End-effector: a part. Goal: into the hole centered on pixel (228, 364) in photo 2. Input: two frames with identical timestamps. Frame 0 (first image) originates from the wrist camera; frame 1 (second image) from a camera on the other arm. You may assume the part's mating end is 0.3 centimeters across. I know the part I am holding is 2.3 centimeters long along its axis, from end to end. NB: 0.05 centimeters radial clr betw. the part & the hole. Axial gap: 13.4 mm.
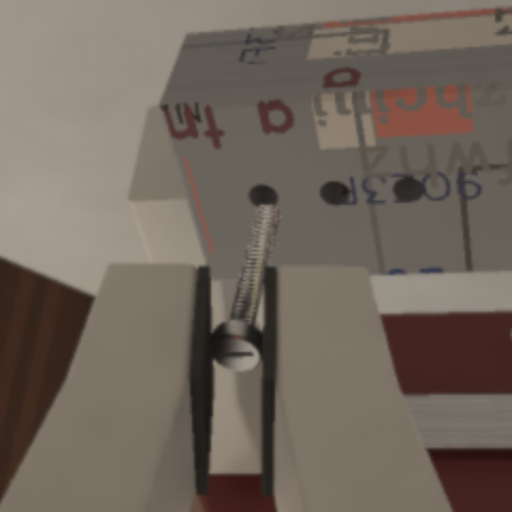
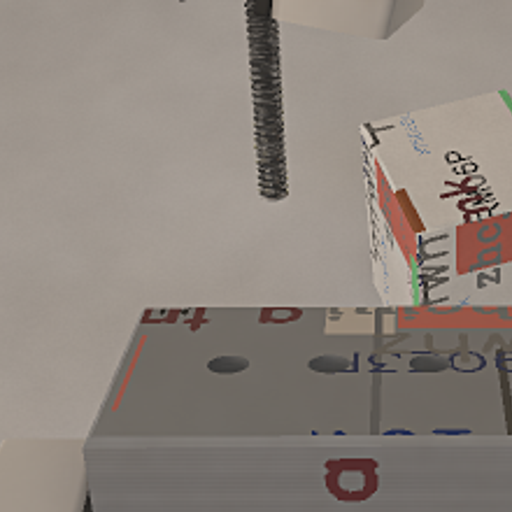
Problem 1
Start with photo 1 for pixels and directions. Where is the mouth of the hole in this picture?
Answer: (263, 196)
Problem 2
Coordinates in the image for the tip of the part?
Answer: (268, 213)
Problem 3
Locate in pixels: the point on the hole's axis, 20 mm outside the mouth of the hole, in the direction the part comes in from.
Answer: (236, 302)
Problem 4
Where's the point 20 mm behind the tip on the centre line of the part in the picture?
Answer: (239, 337)
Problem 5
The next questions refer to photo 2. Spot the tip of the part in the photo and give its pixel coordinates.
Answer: (273, 196)
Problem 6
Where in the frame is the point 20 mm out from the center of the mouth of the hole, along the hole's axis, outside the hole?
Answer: (209, 150)
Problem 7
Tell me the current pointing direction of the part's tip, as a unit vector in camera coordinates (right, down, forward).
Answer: [0.01, 0.82, 0.58]
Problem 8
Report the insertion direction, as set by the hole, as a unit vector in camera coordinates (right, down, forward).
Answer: [0.01, 0.83, 0.55]
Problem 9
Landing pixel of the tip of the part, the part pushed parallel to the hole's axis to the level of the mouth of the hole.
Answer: (281, 330)
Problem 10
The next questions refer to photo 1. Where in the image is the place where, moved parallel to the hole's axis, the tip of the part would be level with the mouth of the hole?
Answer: (285, 144)
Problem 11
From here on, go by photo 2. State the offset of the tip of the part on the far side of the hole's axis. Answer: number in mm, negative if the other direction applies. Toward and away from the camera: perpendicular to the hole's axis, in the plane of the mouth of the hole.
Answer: +7.4
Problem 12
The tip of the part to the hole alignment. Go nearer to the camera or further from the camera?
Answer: Nearer
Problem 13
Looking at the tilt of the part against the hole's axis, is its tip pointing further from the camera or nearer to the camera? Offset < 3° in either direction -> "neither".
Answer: neither
